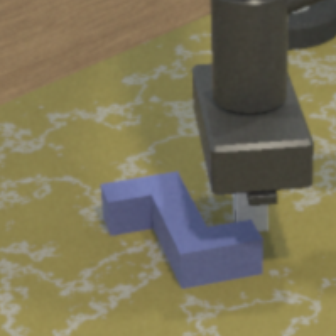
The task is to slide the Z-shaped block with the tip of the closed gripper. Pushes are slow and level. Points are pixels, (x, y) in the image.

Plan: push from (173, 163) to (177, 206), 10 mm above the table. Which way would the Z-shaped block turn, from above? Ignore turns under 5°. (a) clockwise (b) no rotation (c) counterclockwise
b
